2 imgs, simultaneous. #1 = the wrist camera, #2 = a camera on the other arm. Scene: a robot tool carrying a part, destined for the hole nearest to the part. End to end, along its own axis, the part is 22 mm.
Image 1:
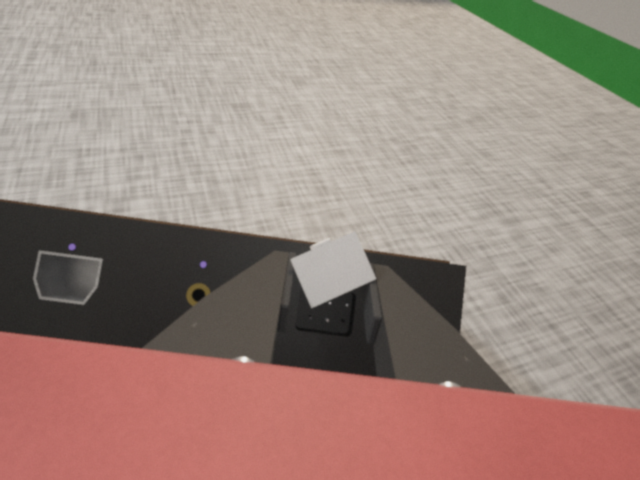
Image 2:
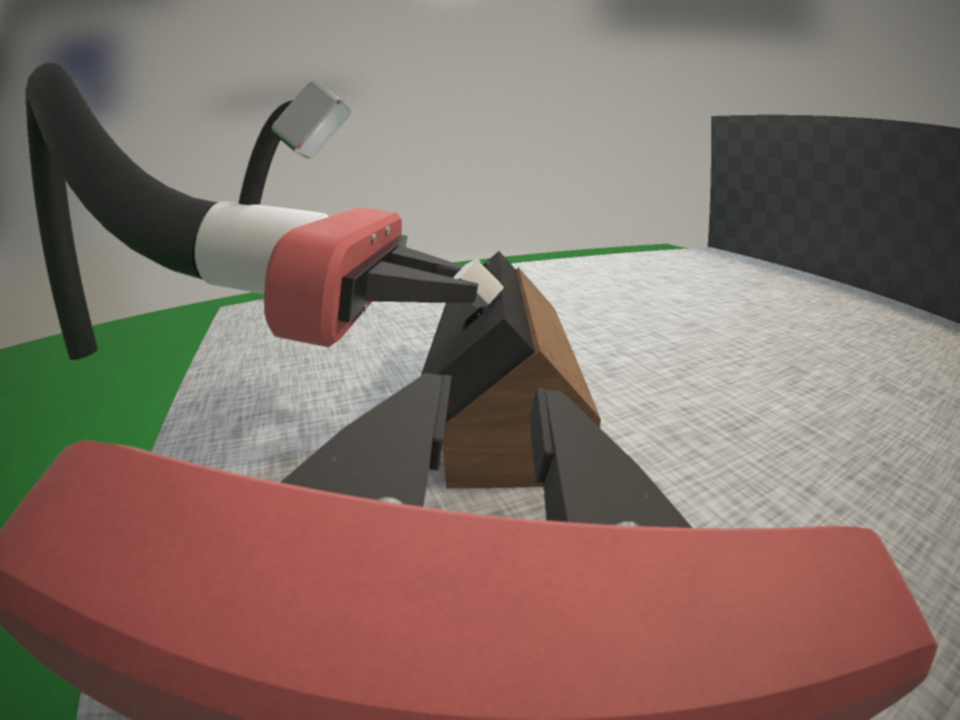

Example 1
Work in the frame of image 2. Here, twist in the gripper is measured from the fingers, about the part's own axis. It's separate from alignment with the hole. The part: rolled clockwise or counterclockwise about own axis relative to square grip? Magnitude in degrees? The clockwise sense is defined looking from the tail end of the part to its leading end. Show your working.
Across its leading end, its midline runs from (481, 307) to (497, 288)
Square in the fingers, that would run from (480, 306) to (499, 289)
So it's rolled about 31° counterclockwise
So: counterclockwise, 31°
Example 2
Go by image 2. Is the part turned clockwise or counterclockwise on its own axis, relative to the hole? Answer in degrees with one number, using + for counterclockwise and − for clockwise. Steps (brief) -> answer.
Across its leading end, its midline runs from (481, 307) to (497, 288)
Matched to the hole, that would run from (480, 306) to (499, 289)
So it's rolled about 31° counterclockwise
So: 31
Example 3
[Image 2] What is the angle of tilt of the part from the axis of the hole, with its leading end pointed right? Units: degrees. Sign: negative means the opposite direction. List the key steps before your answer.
Leading end at (489, 297)
20 mm back along its center line: (464, 273)
If it were straight, that would be at (465, 272)
The difference has a component of 1.2 px left
At about 1.79 px/mm, that's 1.2 / 1.79 = 0.7 mm
Its tail end leans asin(0.7 / 20) = 2° that way, so its leading end points right
So: 2
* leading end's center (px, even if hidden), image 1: (325, 268)
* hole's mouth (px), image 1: (326, 311)
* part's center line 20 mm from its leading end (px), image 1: (332, 269)
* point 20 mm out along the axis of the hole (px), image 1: (331, 317)
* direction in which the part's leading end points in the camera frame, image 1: [-0.09, 0.06, 0.99]
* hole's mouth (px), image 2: (472, 318)
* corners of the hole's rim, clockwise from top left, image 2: (463, 321), (482, 304), (482, 314), (461, 332)
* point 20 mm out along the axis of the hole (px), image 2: (448, 292)
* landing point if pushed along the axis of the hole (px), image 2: (492, 300)
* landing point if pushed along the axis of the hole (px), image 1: (325, 268)
